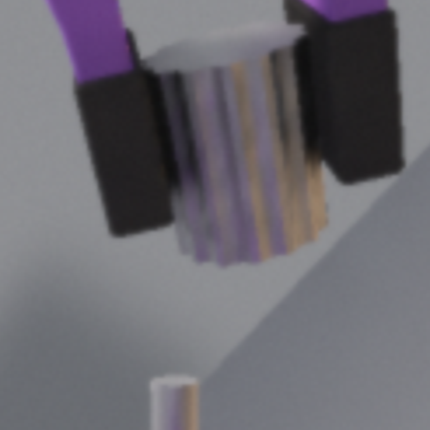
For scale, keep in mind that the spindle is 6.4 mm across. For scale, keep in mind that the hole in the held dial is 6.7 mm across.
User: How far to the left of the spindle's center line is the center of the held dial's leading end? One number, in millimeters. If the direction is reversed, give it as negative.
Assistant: -10.1
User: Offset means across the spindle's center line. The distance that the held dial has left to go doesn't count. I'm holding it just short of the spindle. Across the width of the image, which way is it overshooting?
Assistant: To the right.
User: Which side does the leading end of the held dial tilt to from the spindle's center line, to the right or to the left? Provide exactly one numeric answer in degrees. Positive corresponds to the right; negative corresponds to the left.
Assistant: 11
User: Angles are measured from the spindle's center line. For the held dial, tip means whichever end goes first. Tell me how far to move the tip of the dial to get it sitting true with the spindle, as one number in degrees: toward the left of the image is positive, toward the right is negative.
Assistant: 11°
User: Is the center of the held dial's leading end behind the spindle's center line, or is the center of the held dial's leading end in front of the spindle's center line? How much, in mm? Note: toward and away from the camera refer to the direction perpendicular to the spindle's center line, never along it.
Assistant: Unclear from this view: somewhere between 0.0 mm and 10.0 mm behind. A closer look or another angle would help.
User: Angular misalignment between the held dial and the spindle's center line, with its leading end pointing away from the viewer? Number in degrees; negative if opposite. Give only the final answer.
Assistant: 19
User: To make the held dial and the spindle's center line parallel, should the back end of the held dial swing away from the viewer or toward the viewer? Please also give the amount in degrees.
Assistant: 19 deg away
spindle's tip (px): x=174, y=380
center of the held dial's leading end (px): x=252, y=232
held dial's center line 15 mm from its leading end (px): x=233, y=116
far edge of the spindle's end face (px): x=175, y=376
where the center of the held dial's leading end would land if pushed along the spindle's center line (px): x=248, y=378
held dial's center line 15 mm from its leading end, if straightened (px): x=255, y=109
